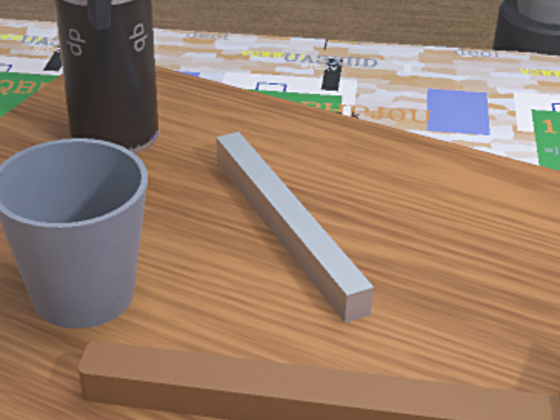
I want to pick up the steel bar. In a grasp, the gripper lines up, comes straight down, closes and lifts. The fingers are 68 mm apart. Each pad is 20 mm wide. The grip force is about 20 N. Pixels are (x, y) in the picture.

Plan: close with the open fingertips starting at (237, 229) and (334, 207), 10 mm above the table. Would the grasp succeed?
Yes.
